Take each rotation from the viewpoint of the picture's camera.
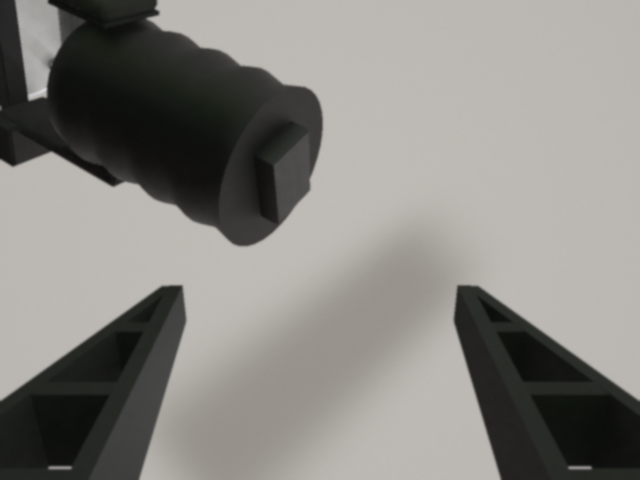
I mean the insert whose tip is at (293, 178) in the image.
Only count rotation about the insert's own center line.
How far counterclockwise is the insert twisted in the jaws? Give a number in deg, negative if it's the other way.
17
